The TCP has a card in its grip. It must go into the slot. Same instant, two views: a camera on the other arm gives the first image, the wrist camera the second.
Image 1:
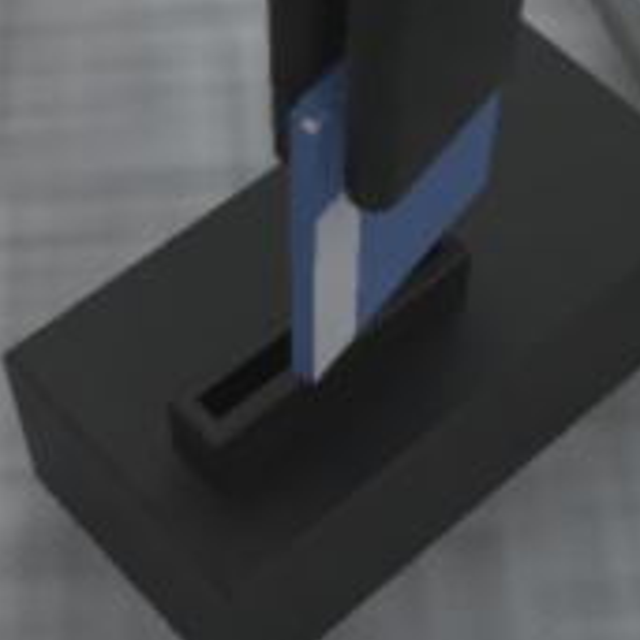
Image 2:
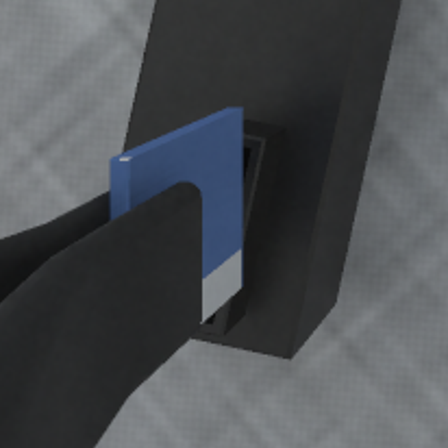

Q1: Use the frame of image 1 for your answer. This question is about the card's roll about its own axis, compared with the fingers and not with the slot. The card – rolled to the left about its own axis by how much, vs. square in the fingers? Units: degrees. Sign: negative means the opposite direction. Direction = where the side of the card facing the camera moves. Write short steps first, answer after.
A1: Across its leading end, its midline runs from [382, 267] to [403, 280]
Square in the fingers, that would run from [382, 267] to [403, 280]
So it's rolled about 0°
So: 0
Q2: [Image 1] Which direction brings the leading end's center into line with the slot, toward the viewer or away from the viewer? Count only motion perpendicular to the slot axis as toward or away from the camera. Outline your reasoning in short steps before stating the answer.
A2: Image 1: leading end at [392, 273], slot at [324, 321]
Image 2: leading end at [235, 197], slot at [222, 234]
Let g be the gap along the axis, d the offset away from image 1's camera, and s the offset to the right in image 1
s ≈ 5.3 mm
In image 1 it looks 3.9 mm out along the axis: 0.53 g + 0.85 d - 0.03 s = 3.9
In image 2 it looks -3.1 mm across the axis (down is positive): -1.0 d + 0.05 s = -3.1
Solving: g = 2.3 mm, d = 3.4 mm
So: Toward
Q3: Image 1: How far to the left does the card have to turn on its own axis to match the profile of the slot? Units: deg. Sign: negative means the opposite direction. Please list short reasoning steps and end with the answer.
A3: Across its leading end, its midline runs from [382, 267] to [403, 280]
Matched to the slot, that would run from [383, 265] to [401, 282]
So it's rolled about 12° to the right
So: +12
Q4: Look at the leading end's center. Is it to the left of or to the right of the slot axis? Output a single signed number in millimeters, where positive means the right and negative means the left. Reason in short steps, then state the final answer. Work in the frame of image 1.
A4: Leading end at [392, 273], slot at [324, 321]
Gap along the axis ≈ 2.4 mm
Pushed straight in, it lands at [391, 289]
Its miss has a component of 65.7 px to the right
Scale that way ≈ 12.38 px/mm
Offset = 65.7 / 12.38 = 5.3 mm
So: +5.3
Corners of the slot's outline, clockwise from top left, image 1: [194, 399], [423, 228], [445, 248], [216, 421]
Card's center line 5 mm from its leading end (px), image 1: [395, 238]
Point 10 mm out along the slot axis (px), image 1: [325, 251]
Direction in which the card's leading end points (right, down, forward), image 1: [-0.04, 0.56, 0.83]
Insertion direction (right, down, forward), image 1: [-0.04, 0.56, 0.83]
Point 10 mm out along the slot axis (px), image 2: [191, 257]
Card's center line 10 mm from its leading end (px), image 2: [204, 217]
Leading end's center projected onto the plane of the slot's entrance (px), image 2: [242, 192]
